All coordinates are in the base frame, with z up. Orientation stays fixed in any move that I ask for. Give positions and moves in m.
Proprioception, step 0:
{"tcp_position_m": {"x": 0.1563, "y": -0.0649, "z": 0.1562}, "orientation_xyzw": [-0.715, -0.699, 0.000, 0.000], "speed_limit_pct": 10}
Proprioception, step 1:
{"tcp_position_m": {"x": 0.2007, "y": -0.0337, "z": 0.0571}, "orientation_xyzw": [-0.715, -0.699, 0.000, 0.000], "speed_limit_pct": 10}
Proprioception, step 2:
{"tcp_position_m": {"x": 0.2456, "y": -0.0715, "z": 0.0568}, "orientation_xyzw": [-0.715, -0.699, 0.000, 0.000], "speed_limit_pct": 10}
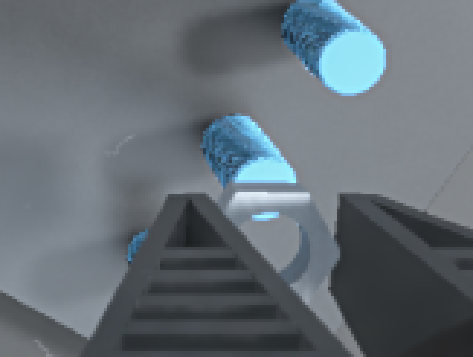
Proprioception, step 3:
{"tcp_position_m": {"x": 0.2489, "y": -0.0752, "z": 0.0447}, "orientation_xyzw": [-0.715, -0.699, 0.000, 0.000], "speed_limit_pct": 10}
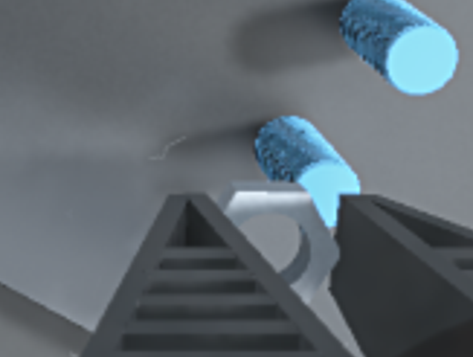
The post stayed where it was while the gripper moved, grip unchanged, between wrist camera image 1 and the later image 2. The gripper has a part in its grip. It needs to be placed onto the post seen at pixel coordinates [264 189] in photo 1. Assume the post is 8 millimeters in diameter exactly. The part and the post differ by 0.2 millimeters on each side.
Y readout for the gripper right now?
-0.0752

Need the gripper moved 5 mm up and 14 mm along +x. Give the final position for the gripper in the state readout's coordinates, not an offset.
{"x": 0.2629, "y": -0.0752, "z": 0.0497}

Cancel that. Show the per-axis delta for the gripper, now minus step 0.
{"x": 0.0926, "y": -0.0103, "z": -0.1115}
